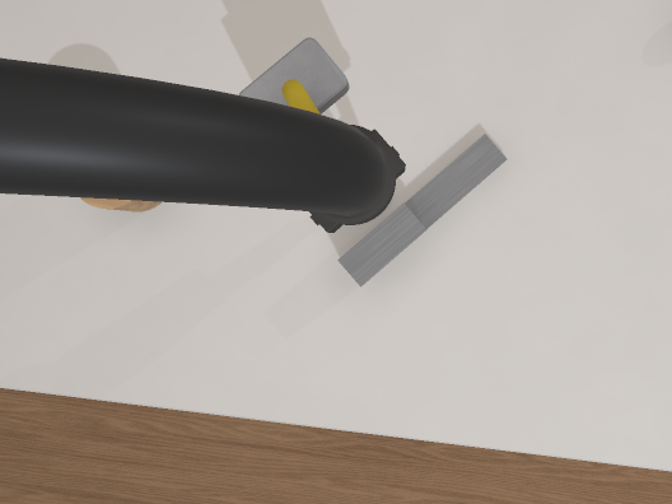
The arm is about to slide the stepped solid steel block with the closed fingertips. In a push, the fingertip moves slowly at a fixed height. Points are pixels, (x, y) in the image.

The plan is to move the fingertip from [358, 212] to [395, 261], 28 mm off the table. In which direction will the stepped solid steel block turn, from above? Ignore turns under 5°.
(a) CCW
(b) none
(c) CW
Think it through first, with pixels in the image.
In the image, it goes mostly down.
The center of mass is at [400, 229].
The push's line passes left of the center of mass.
Pushing down, left of the center of mass, turns it counterclockwise.
Answer: a
